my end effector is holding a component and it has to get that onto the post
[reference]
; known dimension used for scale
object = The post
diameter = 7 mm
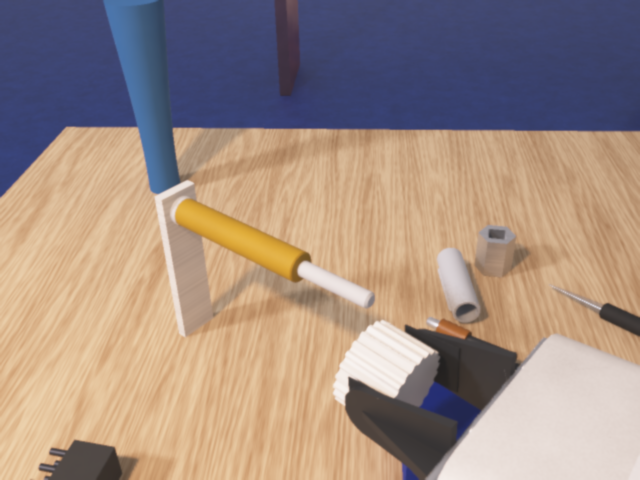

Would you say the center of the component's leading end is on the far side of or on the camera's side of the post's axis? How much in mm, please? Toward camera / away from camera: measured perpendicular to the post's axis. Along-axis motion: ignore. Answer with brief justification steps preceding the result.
Leading end at [362, 360], post at [371, 301]
Gap along the axis ≈ 10.0 mm
Pushed straight on, it lands at [341, 349]
Its miss has a component of 5.6 px towards the camera
Scale that way ≈ 1.2 px/mm
Offset = 5.6 / 1.2 = 4.7 mm
=> 4.7 mm to the camera's side
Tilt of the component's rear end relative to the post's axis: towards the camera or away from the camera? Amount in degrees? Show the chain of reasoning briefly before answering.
If it were straight, the component would be seen about 65° from end-on
It's seen about 69° from end-on
Its rear end leans 69 - 65 = 4° away from the camera, so its leading end points towards the camera
=> 4 deg away
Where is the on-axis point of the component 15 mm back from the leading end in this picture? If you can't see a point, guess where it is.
[395, 382]
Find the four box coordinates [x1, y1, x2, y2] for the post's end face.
[367, 295, 375, 307]
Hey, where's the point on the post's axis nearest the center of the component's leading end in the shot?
[392, 311]
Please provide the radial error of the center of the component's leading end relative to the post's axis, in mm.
22.1
